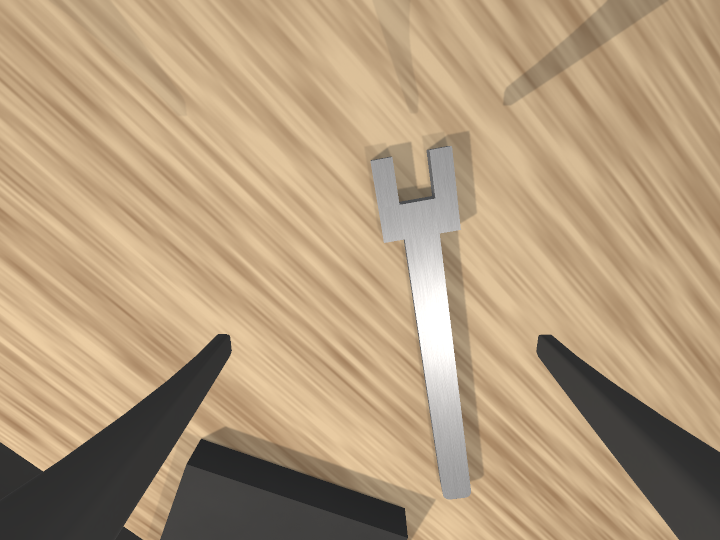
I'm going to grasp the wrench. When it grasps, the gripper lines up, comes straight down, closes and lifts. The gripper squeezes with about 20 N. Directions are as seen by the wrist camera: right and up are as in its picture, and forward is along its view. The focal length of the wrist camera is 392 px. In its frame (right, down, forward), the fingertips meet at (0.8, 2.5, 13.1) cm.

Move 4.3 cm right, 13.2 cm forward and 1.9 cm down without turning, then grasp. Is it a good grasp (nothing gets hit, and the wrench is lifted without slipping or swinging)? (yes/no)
yes

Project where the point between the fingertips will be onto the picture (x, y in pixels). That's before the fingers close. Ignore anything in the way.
(435, 335)
